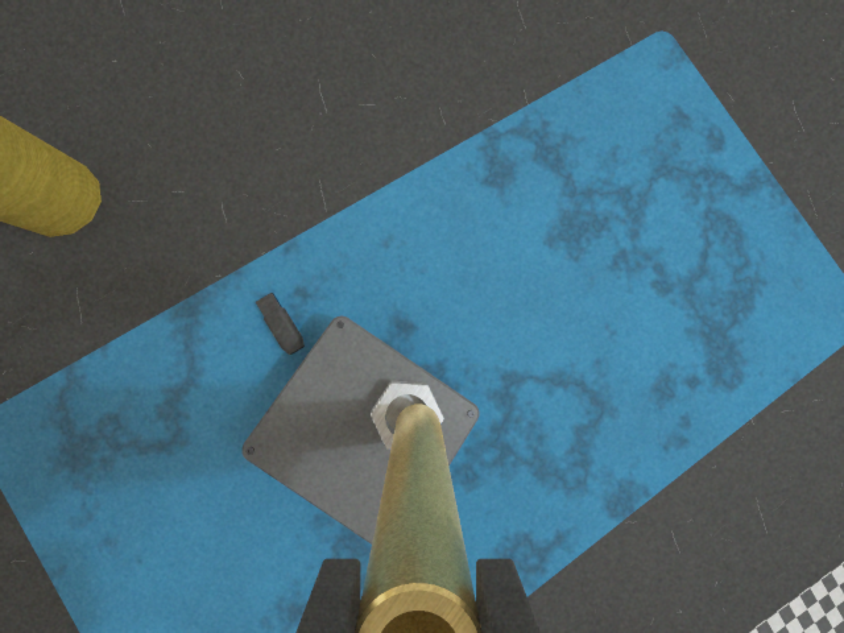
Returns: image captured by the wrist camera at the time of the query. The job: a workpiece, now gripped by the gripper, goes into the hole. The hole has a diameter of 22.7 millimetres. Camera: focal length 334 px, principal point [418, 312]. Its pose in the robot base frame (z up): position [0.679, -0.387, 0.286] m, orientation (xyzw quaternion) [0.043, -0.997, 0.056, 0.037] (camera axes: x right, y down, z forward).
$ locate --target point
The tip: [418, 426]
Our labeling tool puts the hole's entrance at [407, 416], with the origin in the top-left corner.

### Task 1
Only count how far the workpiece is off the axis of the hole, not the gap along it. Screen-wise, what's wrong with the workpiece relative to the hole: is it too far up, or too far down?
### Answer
It's too far down on the screen.
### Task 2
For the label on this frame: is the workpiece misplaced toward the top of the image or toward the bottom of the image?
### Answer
Bottom
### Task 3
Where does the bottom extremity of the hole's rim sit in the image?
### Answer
[407, 439]
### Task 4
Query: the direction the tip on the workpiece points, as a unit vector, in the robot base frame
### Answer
[-0.07, -0.11, -0.99]
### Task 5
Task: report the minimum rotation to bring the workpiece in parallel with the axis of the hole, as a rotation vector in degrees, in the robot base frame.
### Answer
[7, -4, 0]
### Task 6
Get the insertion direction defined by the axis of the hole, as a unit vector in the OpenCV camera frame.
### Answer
[-0.08, 0.11, 0.99]
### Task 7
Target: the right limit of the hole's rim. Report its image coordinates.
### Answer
[429, 416]
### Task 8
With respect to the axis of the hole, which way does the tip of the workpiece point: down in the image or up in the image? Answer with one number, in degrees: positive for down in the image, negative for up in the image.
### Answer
-6
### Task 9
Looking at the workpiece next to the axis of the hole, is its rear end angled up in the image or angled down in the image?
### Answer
down
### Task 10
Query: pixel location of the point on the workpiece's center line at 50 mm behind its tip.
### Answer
[418, 474]
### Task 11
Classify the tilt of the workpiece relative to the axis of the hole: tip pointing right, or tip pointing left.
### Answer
right
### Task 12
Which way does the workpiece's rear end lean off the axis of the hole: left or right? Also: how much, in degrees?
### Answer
left, 4°
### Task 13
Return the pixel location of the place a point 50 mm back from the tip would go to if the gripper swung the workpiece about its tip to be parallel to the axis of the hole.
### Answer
[429, 459]
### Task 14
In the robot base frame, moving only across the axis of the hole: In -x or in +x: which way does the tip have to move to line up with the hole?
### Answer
+x
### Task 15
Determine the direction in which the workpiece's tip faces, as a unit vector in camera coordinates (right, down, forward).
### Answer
[0.00, 0.00, 1.00]
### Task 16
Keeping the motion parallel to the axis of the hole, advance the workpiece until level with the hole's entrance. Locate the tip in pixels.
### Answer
[417, 424]
